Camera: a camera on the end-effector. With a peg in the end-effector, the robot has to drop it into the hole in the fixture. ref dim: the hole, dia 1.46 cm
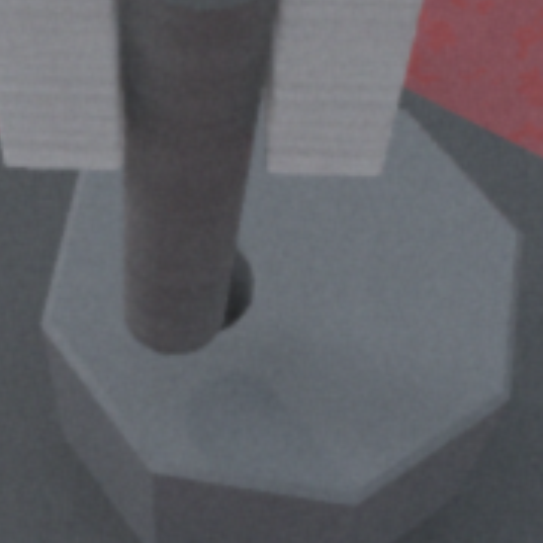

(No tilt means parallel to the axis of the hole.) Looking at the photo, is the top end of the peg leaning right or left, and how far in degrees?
Right, 2.6°
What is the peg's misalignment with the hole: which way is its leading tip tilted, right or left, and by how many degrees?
Left, 2.6 degrees
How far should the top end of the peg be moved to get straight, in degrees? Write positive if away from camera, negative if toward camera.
+2.5°
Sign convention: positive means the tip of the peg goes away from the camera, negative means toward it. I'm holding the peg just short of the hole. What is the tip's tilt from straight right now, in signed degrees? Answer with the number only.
2.5
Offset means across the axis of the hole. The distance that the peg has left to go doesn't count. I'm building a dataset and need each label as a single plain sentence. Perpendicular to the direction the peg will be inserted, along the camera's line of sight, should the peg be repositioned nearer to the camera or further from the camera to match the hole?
It should be repositioned further from the camera.
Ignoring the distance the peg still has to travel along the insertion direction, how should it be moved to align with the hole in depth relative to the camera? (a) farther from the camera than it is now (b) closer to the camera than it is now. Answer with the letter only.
a
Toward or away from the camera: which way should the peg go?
Away from the camera
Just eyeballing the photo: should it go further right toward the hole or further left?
It should go further right.
